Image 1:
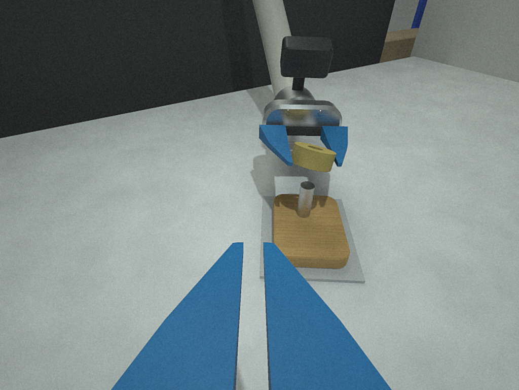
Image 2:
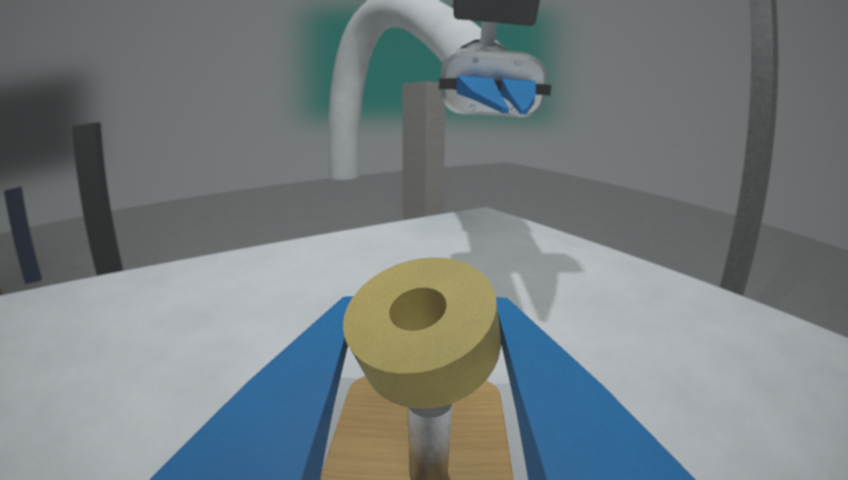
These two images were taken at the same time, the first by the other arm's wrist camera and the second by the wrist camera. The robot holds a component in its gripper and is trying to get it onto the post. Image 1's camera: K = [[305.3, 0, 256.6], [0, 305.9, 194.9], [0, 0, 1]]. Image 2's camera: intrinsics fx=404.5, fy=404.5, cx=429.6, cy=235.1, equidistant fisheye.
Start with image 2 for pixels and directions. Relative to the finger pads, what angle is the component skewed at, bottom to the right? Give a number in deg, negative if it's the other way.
12.0
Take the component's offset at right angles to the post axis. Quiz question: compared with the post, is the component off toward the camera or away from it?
Toward it
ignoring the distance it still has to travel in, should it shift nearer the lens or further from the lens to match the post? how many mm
further from the lens, 1.7 mm
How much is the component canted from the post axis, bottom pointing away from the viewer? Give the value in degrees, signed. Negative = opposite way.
18.3
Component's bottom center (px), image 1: (310, 165)
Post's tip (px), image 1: (307, 185)
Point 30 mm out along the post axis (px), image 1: (311, 157)
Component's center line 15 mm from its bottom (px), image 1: (315, 149)
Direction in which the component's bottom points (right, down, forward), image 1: [-0.23, 0.92, 0.32]
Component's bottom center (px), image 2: (430, 347)
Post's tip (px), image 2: (429, 402)
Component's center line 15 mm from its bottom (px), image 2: (418, 310)
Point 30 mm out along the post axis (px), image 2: (430, 316)
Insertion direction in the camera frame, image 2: [-0.01, 0.95, 0.31]
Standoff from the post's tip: 21.2 mm
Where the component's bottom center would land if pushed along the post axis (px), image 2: (429, 406)
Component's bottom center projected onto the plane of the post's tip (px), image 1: (307, 184)
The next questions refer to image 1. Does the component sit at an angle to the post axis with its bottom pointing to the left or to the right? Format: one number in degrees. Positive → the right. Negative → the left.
-7.8
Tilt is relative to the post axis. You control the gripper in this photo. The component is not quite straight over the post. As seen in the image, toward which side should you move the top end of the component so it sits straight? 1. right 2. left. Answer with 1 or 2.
2
